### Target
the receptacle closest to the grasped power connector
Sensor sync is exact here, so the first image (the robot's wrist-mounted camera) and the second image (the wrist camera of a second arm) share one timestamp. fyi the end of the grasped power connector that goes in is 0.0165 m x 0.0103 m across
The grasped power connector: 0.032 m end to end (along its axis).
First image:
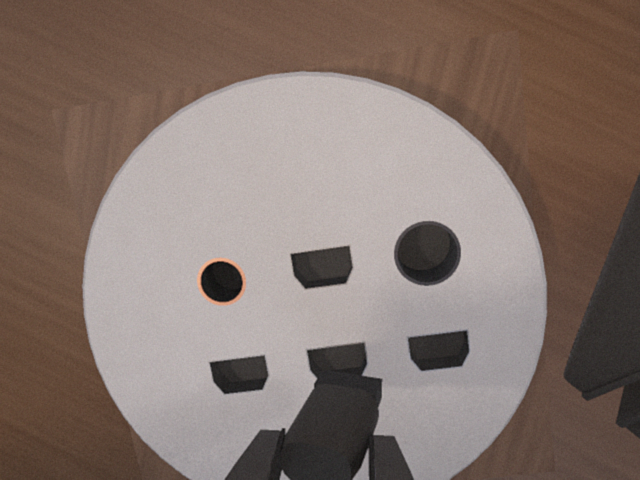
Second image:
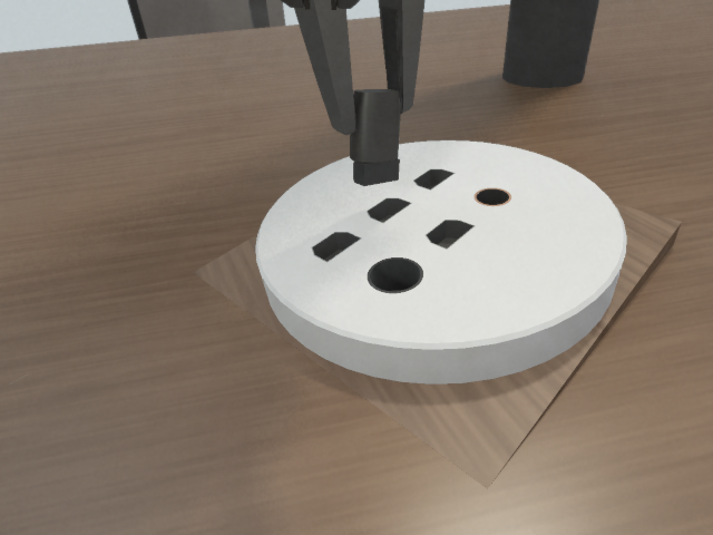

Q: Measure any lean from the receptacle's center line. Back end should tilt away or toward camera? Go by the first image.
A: toward
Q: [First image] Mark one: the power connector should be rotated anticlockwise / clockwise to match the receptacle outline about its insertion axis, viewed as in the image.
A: anticlockwise
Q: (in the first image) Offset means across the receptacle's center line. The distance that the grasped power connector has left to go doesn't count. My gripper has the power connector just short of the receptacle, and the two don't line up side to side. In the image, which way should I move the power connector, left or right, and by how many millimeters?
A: Left, 4.4 mm
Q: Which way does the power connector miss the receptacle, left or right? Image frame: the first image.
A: right
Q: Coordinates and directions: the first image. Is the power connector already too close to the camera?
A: No
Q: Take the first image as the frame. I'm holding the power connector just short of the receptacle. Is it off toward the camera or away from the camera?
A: It's off away from the camera.
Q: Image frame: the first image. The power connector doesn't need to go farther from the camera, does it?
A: No, it doesn't.
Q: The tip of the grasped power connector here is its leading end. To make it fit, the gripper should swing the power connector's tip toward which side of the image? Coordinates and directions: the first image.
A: Left
